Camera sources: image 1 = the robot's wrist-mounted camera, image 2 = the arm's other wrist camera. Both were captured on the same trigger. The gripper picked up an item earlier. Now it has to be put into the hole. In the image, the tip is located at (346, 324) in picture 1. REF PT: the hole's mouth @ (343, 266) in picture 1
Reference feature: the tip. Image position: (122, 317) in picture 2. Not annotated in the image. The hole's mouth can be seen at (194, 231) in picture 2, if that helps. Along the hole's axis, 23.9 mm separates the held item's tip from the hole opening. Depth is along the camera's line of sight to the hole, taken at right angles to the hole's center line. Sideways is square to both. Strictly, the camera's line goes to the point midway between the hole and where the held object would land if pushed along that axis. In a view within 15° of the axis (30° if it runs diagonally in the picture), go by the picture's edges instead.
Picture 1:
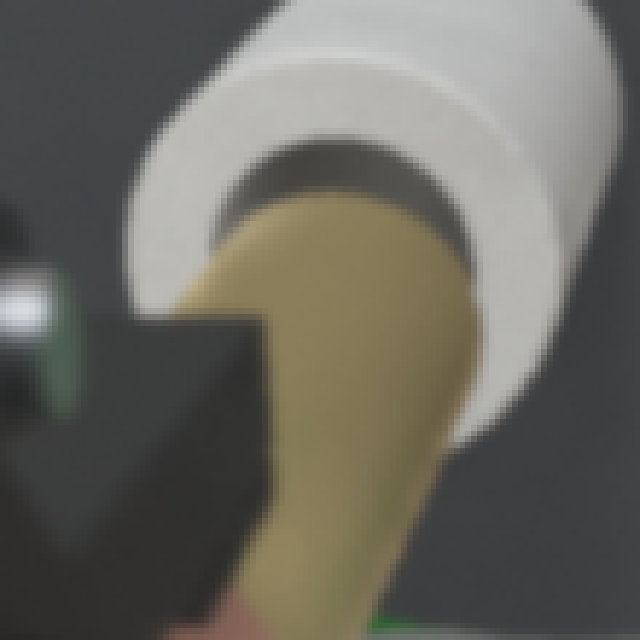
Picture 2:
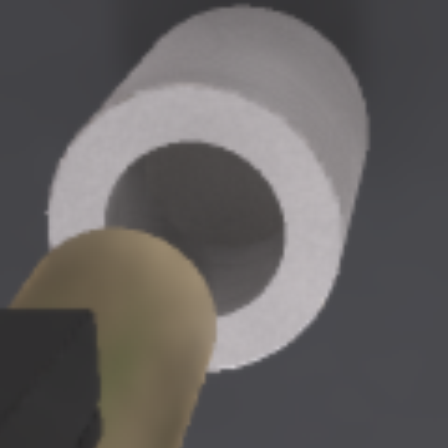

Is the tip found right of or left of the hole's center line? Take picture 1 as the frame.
Right

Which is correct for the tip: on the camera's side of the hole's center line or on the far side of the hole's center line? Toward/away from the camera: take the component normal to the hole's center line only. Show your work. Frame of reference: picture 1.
Picture 1: tip at (346, 324), hole at (343, 266)
Picture 2: tip at (122, 317), hole at (194, 231)
Let g be the gap along the axis, d the offset away from picture 1's camera, and s the offset to the right in picture 1
s ≈ 2.3 mm
In picture 1 it looks 3.4 mm out along the axis: 0.33 g + 0.94 d - 0.01 s = 3.4
In picture 2 it looks 11.4 mm out along the axis: 0.29 g - 0.96 d - 0.05 s = 11.4
Solving: g = 23.9 mm, d = -4.8 mm
Answer: Camera's side

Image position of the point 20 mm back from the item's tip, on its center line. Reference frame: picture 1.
(288, 417)

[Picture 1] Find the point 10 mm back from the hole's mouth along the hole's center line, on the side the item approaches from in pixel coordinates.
(320, 304)

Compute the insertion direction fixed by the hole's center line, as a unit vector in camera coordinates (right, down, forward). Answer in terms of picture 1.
[0.01, -0.36, 0.93]

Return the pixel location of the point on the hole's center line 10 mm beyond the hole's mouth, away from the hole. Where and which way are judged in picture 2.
(182, 255)

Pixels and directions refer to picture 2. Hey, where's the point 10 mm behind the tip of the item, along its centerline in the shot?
(107, 347)

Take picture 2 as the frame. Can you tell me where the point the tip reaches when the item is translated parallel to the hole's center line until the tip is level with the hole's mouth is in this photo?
(157, 254)

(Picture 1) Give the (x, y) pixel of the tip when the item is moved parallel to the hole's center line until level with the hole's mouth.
(398, 233)
